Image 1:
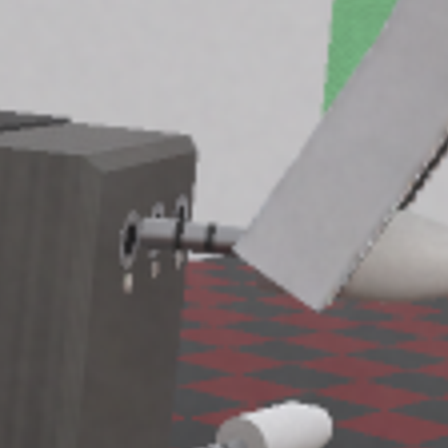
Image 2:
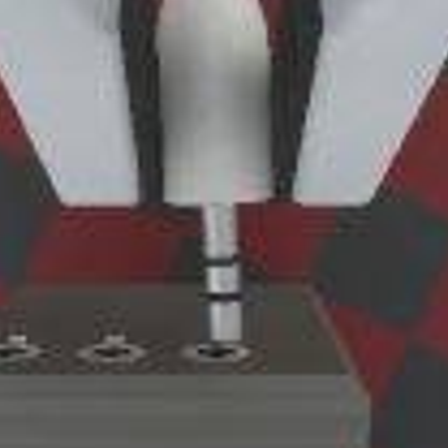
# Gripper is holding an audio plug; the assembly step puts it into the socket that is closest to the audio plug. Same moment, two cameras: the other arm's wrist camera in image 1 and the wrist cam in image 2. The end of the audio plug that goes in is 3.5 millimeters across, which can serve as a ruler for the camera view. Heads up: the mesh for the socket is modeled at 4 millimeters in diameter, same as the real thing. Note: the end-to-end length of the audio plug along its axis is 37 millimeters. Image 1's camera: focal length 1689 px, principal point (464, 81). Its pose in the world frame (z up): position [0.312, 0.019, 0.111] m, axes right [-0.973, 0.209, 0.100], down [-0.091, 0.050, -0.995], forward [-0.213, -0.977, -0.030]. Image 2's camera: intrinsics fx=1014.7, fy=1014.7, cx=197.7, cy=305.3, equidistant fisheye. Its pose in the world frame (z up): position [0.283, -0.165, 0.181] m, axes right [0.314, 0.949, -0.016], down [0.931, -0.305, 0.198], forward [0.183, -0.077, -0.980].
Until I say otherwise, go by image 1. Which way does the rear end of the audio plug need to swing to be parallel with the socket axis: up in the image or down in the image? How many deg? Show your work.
Tip at (139, 231)
30 mm back along its center line: (408, 257)
If it were straight, that would be at (406, 262)
The difference has a component of 5.1 px up in the image
At about 9.1 px/mm, that's 5.1 / 9.1 = 0.6 mm
Its rear end leans asin(0.6 / 30) = 1° that way, so its tip points down in the image
Final answer: 1° down
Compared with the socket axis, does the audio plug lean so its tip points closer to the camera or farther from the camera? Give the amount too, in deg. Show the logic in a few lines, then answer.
If it were straight, the audio plug would be seen about 74° from end-on
It's seen about 76° from end-on
Its rear end leans 76 - 74 = 2° farther from the camera, so its tip points closer to the camera
Final answer: 2° closer
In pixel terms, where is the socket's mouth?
(129, 239)
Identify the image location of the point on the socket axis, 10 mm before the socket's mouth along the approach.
(217, 249)
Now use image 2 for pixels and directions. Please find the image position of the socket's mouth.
(216, 352)
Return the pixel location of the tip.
(225, 341)
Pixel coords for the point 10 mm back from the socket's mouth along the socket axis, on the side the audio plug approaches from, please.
(216, 251)
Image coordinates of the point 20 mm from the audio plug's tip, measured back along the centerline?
(216, 134)
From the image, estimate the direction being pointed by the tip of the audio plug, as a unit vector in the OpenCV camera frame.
[0.05, 0.98, 0.21]
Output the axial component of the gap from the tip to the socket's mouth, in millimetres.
1.3
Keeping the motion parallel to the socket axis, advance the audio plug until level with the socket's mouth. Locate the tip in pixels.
(225, 355)
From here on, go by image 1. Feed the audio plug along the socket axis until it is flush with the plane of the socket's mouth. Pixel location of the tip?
(128, 230)
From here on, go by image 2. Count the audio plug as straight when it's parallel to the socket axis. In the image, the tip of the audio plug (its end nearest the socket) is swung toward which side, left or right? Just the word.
right
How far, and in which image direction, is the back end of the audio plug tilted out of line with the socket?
2° to the left
